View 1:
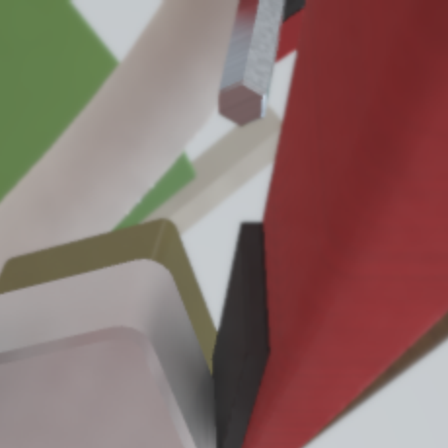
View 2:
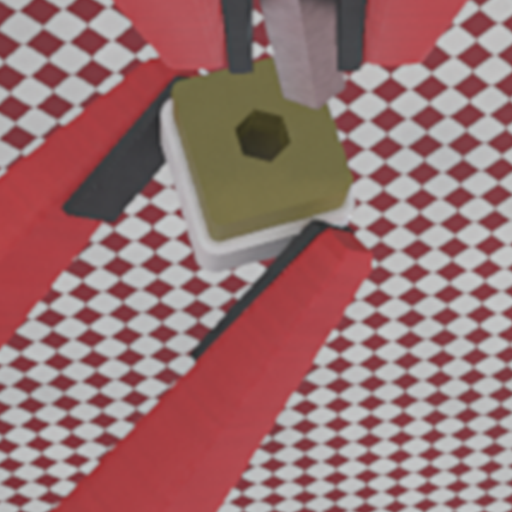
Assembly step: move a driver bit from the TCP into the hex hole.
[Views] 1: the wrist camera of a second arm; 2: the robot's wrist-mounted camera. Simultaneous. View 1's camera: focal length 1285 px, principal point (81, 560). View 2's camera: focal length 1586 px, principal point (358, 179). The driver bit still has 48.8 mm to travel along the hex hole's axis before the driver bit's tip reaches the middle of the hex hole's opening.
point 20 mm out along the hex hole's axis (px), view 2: (272, 88)
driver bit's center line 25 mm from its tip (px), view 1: (261, 8)
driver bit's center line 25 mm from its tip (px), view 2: (300, 7)
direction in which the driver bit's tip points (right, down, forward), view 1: [-0.19, 0.79, -0.58]
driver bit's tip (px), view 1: (241, 105)
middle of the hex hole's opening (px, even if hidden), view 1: (116, 313)
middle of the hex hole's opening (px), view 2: (262, 135)
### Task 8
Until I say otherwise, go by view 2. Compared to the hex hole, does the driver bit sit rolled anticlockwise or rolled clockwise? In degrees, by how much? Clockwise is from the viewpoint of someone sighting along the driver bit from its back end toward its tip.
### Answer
clockwise, 9 deg
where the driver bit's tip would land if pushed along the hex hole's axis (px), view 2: (280, 195)
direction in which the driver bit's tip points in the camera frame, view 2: [0.01, 0.19, 0.98]
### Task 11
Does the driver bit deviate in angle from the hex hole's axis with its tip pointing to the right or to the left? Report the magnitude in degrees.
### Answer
right, 6 deg
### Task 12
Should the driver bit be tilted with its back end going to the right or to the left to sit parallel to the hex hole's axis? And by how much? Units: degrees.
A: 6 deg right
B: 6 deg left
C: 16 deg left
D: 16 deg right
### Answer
A
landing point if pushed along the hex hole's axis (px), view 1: (187, 295)
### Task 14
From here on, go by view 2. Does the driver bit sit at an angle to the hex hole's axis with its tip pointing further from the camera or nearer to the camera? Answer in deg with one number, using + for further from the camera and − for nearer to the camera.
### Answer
6
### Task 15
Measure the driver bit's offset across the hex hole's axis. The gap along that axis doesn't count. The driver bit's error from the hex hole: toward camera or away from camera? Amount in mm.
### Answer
Toward camera, 7.9 mm.
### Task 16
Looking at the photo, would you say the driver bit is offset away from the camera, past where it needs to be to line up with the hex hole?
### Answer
No
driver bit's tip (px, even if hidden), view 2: (312, 76)
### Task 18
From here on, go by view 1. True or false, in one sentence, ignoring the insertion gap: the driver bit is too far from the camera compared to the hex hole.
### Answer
False, it is not too far from the camera.
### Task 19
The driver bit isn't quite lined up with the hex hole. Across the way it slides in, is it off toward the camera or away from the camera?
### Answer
toward
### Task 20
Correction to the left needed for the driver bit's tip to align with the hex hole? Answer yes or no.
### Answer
yes
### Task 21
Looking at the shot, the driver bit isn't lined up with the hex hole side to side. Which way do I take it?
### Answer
Left
